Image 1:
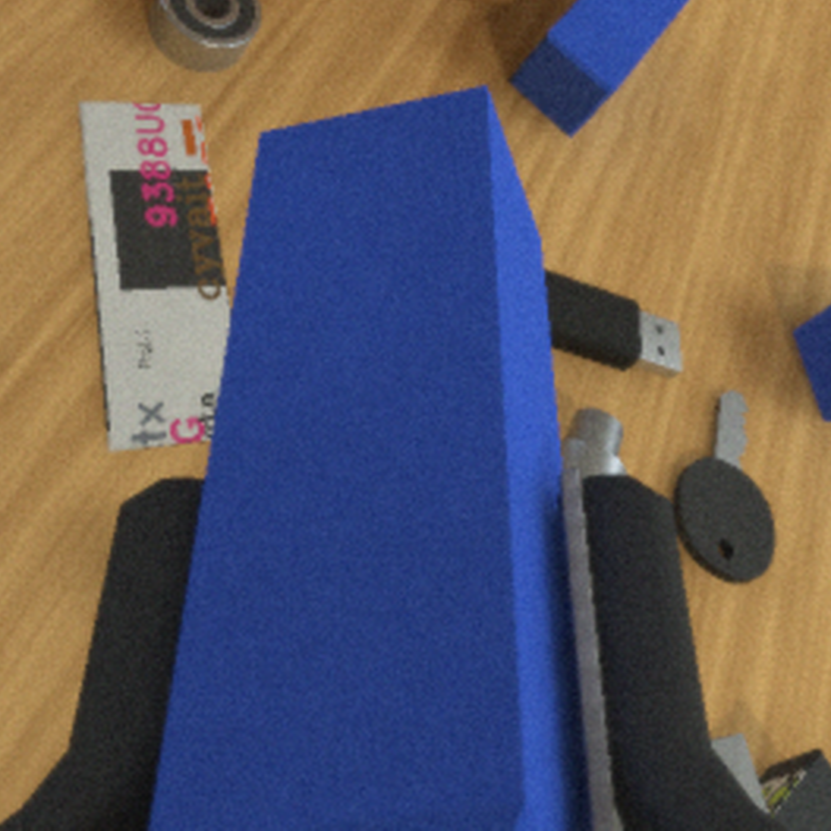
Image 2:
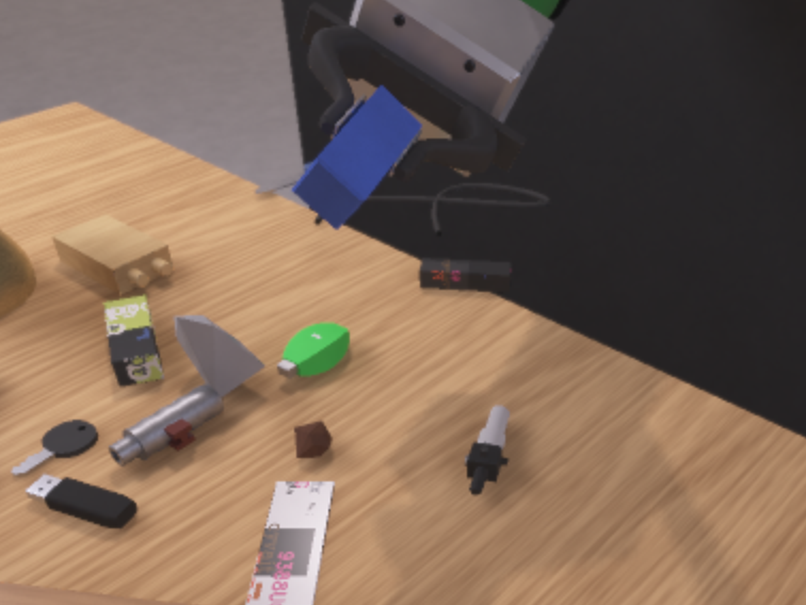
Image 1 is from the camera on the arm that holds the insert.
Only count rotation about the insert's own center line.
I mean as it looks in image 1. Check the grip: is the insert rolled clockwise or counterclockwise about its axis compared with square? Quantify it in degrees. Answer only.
Counterclockwise, 15.3°

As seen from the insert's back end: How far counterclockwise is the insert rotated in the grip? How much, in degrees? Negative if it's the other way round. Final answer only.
+15.3

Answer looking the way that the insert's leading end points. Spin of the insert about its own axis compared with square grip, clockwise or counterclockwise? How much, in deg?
Counterclockwise, 15.3°

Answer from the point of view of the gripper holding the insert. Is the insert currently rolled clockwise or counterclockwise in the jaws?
Counterclockwise
